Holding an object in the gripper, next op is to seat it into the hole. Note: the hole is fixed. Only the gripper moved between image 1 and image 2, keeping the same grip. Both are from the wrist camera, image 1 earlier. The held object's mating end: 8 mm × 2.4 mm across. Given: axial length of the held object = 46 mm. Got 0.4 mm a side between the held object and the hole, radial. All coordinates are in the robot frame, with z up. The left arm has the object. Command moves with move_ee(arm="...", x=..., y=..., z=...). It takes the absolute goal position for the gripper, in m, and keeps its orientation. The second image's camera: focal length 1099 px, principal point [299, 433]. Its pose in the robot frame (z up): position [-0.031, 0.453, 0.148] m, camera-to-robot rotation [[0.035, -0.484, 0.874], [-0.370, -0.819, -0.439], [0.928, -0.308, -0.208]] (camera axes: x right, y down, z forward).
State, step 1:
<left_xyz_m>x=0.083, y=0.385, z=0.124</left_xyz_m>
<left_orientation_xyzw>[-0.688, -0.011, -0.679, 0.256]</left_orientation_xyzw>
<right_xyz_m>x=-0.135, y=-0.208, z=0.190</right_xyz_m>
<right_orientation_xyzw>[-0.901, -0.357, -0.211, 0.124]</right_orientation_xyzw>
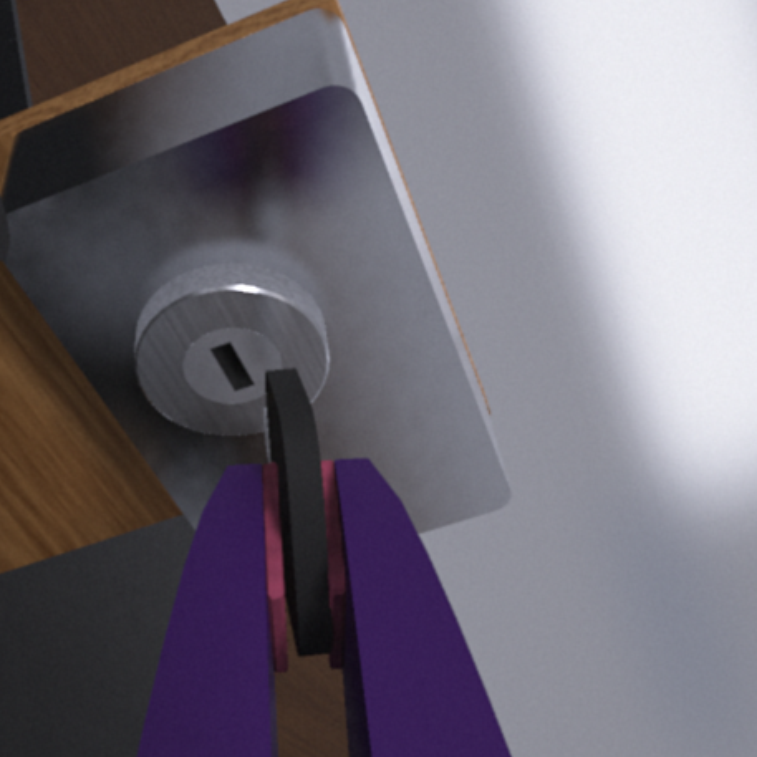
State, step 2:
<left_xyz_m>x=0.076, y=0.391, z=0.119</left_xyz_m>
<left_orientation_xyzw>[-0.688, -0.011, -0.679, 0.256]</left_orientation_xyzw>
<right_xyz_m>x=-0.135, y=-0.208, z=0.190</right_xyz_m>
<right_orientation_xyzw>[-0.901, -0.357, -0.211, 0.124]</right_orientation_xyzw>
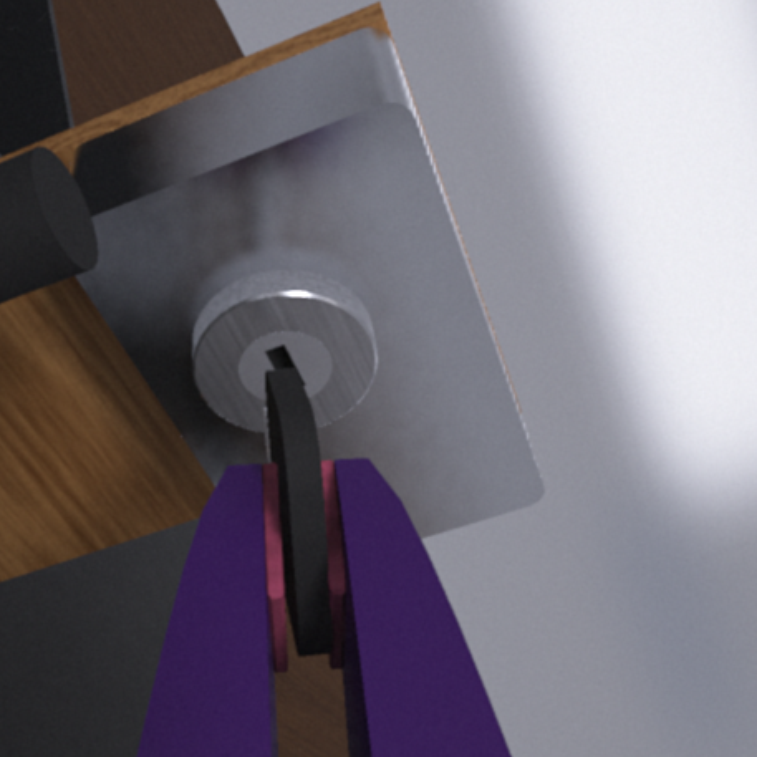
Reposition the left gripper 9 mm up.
move_ee(arm="left", x=0.076, y=0.391, z=0.128)
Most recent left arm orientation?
[-0.688, -0.011, -0.679, 0.256]
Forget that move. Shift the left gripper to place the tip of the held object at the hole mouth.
move_ee(arm="left", x=0.089, y=0.393, z=0.121)
